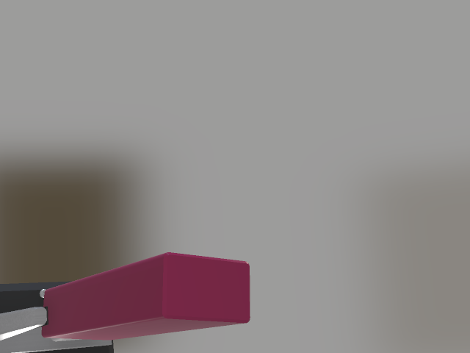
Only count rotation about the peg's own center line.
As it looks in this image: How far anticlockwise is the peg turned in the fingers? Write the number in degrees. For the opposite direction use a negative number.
-6.3
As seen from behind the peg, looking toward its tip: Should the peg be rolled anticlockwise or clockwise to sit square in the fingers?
Clockwise
